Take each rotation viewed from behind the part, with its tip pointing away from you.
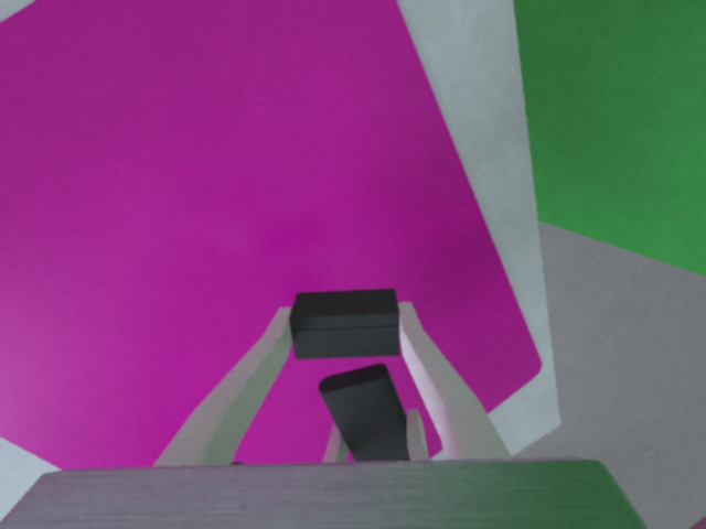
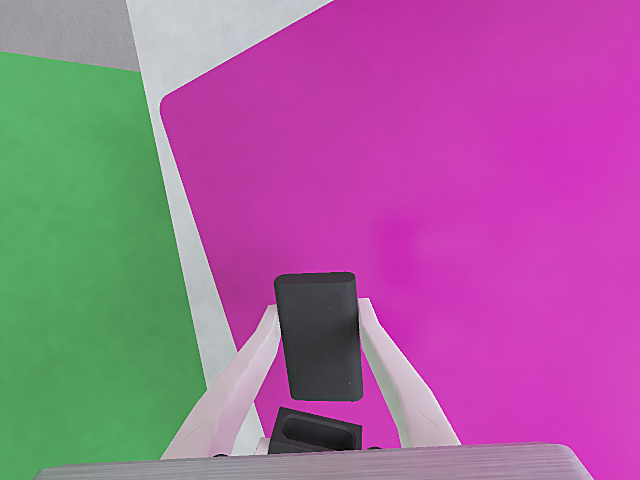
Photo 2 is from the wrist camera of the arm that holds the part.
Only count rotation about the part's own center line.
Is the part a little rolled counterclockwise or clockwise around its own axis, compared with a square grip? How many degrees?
Clockwise, 6 degrees
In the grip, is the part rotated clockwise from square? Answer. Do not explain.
Yes
